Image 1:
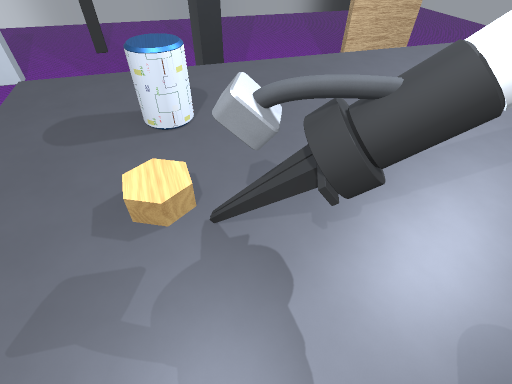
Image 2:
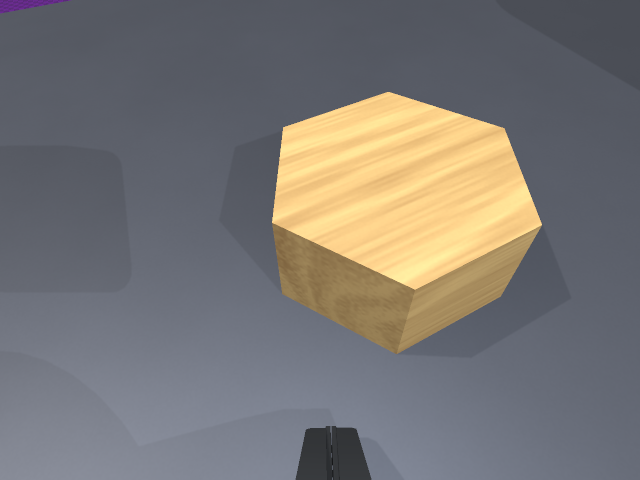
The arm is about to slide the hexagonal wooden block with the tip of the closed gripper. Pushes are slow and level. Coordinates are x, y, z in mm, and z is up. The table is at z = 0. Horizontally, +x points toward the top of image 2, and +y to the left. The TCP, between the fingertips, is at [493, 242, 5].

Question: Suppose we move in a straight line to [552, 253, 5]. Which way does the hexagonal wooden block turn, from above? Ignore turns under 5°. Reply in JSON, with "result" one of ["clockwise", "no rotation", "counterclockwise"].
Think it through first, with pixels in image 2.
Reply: The push goes from [331, 437] to [291, 236].
In image 2, it goes mostly up.
The center of mass is at [392, 212]. Projected to the push's height, it's at [387, 236].
The push's line passes left of the center of mass.
Pushing up, left of the center of mass, turns it clockwise.
Answer: {"result": "clockwise"}

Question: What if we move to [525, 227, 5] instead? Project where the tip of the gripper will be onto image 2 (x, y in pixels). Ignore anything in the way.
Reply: [382, 310]

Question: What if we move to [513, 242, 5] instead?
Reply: [329, 354]
